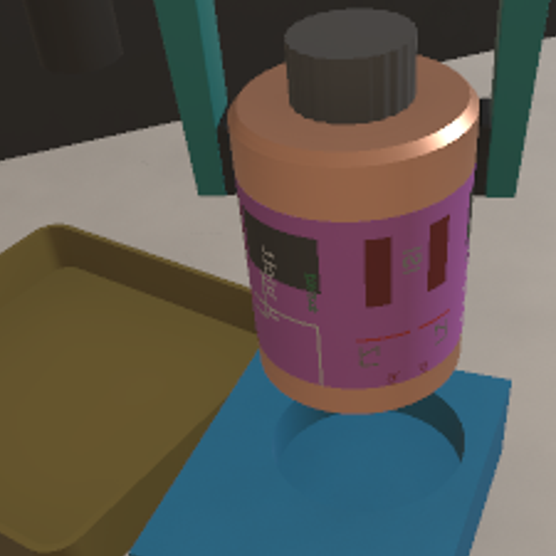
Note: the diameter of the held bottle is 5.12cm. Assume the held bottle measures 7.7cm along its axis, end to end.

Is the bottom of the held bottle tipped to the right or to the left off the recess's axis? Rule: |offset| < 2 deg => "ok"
ok
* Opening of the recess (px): (367, 438)
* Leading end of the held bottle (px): (359, 352)
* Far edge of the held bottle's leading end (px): (358, 298)
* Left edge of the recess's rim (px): (272, 441)
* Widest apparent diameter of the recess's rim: 193 px
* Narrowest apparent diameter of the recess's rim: 135 px
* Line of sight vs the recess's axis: 46 deg
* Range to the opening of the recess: 24.4 cm
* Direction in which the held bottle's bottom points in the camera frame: [0.06, 0.67, 0.74]
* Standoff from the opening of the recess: 3.0 cm
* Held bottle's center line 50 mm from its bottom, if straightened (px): (354, 168)
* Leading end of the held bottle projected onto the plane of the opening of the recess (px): (362, 436)
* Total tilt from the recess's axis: 0 deg
